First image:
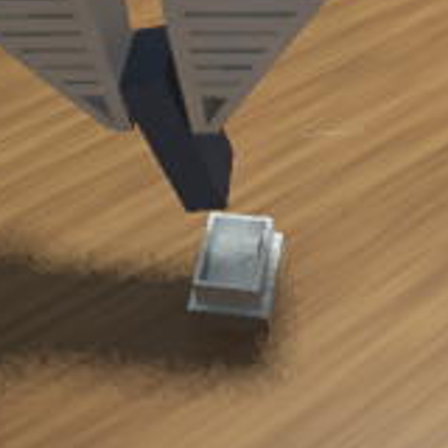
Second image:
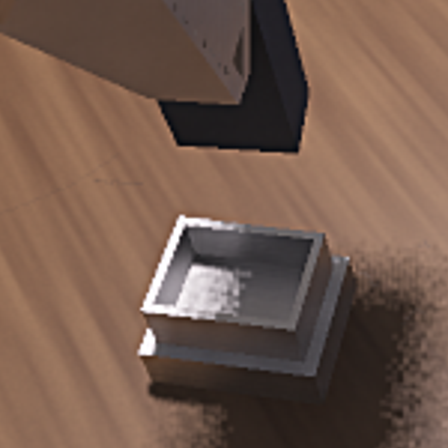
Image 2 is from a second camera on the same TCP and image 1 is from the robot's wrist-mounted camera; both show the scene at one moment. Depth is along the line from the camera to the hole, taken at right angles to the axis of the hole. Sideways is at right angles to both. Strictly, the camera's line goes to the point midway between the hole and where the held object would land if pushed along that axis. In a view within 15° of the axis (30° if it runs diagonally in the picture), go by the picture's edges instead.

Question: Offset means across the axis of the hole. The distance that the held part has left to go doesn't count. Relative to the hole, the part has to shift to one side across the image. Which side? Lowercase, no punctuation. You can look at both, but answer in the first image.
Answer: right
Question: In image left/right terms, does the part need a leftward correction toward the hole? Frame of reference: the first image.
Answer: No
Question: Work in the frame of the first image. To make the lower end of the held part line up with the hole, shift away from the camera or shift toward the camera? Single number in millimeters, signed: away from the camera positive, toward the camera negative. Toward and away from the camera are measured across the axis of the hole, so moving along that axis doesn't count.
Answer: 8.4
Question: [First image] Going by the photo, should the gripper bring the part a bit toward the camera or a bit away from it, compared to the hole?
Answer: A bit away from the camera, 8.4 mm.
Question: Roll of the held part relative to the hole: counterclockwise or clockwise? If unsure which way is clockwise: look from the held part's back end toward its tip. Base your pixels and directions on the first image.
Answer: Counterclockwise
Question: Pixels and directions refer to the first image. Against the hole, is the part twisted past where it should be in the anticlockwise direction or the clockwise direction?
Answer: anticlockwise
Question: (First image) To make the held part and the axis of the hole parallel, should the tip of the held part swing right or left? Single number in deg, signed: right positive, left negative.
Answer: -12
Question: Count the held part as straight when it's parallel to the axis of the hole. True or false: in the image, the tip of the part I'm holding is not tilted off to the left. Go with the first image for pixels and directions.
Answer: True
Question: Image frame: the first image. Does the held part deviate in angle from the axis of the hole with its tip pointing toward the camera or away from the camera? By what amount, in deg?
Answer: Away, 1°
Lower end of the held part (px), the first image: (211, 181)
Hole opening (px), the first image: (233, 250)
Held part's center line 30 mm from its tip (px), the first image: (161, 82)
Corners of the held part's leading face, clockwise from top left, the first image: (195, 156), (234, 151), (227, 209), (187, 213)
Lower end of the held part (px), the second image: (244, 118)
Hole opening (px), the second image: (234, 271)
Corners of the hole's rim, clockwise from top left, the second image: (184, 224), (314, 239), (288, 321), (152, 304)
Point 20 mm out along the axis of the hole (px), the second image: (204, 187)
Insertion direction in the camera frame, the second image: [0.07, 0.70, 0.71]
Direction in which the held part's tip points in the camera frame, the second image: [0.02, 0.54, 0.84]
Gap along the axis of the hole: 35.8 mm
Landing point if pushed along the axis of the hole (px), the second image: (293, 278)
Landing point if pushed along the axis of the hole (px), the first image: (226, 279)
